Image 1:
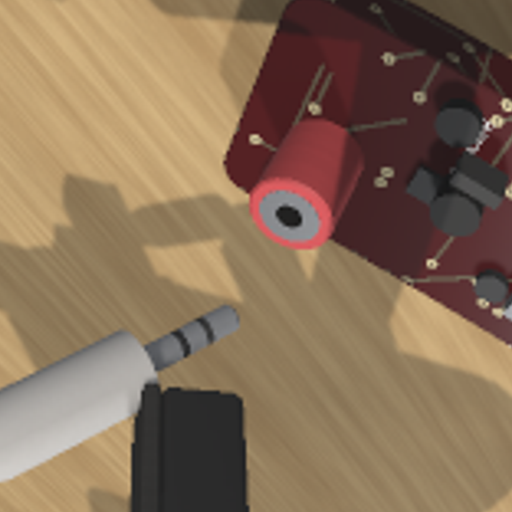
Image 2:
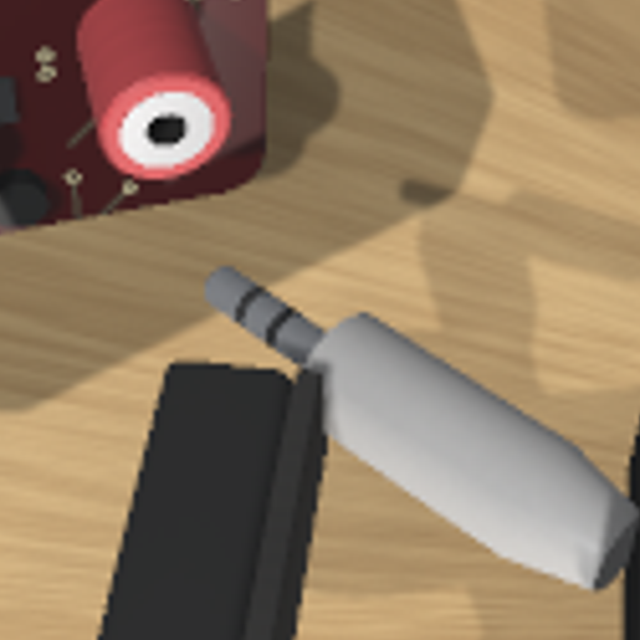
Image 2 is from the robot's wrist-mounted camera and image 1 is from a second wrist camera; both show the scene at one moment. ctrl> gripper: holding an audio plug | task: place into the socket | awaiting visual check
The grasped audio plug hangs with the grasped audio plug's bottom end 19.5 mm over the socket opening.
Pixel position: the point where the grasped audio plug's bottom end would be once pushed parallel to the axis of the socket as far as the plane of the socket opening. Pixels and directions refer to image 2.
[167, 129]

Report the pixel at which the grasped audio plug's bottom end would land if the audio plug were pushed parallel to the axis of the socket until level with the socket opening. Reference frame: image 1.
[289, 216]

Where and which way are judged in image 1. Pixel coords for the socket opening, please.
[289, 216]

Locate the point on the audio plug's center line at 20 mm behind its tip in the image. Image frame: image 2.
[398, 407]

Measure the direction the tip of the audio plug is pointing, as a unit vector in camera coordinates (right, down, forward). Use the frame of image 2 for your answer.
[-0.79, -0.46, 0.40]

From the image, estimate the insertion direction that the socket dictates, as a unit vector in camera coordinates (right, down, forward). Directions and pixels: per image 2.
[-0.39, -0.71, 0.59]

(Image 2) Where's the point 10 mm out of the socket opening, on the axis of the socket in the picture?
[190, 203]

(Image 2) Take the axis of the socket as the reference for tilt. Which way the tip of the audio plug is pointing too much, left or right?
It points too much to the left.

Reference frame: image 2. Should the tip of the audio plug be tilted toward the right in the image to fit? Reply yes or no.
yes

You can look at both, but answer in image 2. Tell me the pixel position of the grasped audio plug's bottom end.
[216, 282]

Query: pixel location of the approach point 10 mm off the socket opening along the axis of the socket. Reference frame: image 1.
[262, 264]

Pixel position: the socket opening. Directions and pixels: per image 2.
[167, 130]

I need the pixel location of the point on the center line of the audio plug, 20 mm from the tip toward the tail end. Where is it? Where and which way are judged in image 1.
[93, 389]

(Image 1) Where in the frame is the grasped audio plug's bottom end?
[233, 315]

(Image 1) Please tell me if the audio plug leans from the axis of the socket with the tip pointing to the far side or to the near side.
Near side

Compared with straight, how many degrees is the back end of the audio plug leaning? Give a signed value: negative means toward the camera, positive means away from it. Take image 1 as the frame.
+7°
